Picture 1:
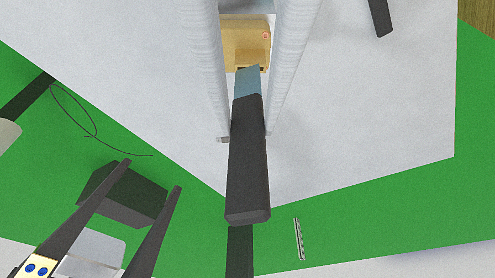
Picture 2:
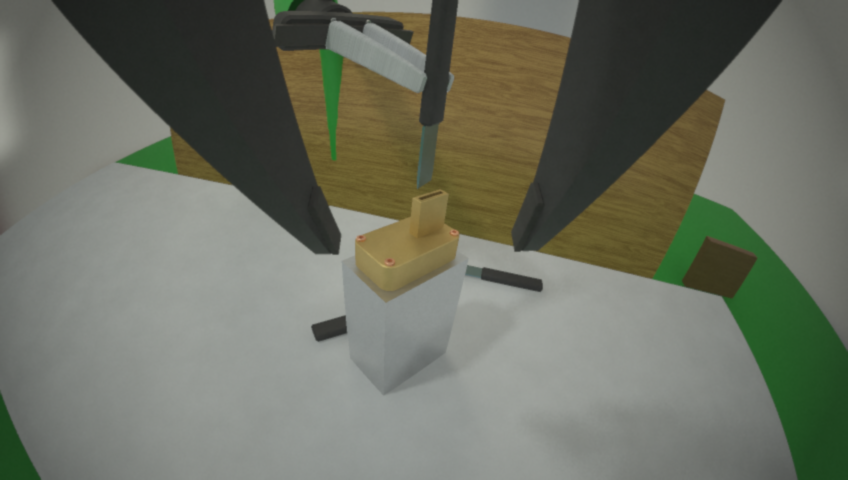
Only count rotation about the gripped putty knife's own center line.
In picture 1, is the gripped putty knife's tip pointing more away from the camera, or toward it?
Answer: Away
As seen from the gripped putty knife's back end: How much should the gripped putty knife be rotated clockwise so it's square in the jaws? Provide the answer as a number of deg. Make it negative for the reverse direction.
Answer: 19
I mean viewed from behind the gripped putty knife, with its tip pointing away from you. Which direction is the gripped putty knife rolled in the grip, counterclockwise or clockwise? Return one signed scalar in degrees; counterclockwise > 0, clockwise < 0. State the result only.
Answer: 19
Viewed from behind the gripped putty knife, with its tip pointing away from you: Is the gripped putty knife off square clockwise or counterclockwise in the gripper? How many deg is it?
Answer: Counterclockwise, 19°
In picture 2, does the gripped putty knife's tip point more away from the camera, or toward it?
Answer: Away
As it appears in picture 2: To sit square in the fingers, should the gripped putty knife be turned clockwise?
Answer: Yes
